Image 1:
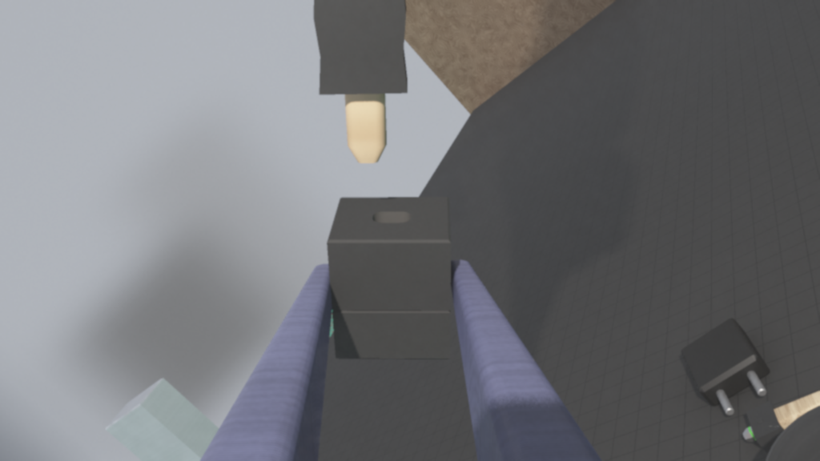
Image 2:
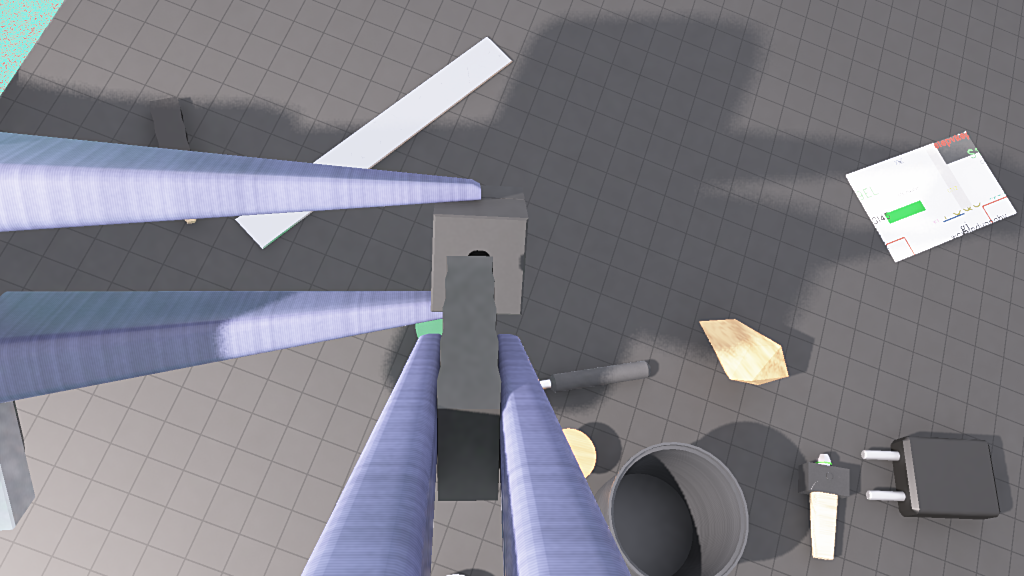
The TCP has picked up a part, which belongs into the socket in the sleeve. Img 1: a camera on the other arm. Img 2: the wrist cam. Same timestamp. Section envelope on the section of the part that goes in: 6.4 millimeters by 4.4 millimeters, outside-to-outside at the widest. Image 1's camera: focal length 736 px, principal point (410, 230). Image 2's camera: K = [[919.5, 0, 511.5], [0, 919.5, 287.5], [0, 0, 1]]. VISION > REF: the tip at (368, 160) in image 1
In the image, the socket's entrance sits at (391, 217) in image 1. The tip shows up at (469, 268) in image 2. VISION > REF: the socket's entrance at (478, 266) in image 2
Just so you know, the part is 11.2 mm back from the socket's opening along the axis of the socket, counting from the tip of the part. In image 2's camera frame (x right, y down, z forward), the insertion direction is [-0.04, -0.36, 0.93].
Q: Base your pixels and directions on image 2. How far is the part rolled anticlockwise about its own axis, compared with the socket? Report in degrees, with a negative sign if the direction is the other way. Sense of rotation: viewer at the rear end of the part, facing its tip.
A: 1.9

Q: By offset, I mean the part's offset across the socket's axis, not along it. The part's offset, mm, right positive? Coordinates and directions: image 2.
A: -2 mm

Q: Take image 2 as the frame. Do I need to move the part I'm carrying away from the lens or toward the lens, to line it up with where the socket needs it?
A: I need to move it away from the lens.

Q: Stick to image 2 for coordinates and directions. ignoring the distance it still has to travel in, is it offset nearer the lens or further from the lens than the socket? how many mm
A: nearer the lens, 4 mm

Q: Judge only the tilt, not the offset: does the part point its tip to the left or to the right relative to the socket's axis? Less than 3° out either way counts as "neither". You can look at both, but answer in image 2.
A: neither
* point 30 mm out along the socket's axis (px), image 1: (386, 43)
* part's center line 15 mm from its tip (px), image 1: (363, 71)
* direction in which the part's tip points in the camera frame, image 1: [0.02, 0.90, 0.44]
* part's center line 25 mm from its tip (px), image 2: (469, 323)
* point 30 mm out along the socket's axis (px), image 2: (479, 327)
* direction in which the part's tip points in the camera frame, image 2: [-0.04, -0.36, 0.93]
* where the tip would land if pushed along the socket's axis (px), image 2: (469, 249)
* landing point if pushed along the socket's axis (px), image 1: (370, 221)

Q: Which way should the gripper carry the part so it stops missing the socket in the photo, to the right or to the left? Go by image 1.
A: It should carry it to the right.

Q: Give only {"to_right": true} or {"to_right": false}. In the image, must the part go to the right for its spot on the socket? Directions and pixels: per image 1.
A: {"to_right": true}
